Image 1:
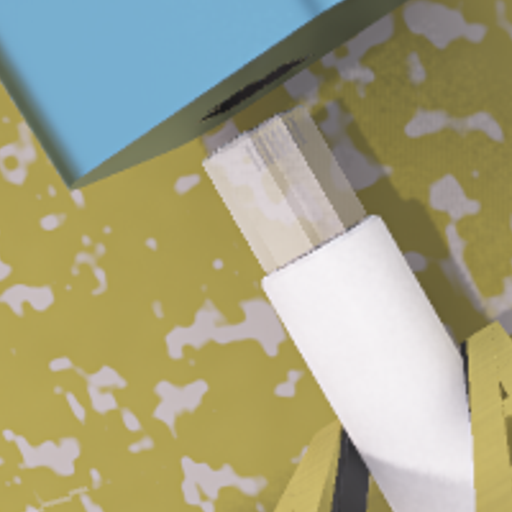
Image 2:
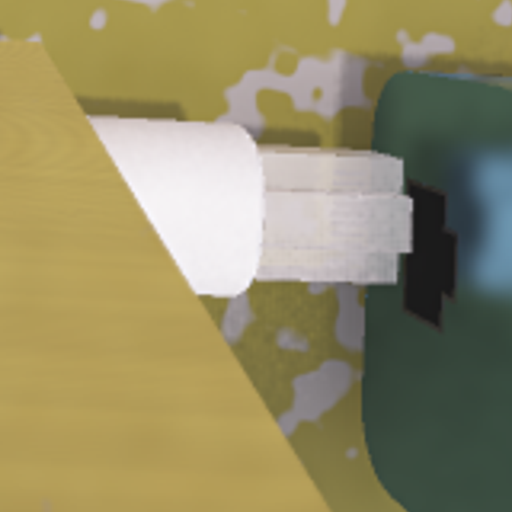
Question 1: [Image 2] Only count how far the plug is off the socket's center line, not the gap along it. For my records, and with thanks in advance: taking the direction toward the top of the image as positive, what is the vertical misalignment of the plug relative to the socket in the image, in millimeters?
+3 mm
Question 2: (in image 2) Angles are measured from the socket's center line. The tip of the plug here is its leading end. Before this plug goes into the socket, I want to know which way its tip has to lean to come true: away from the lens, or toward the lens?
Toward the lens
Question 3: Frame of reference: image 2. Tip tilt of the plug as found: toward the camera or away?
As found, the tip is tilted 2° away from the camera.
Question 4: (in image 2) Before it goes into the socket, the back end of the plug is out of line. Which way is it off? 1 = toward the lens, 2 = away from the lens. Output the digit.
1
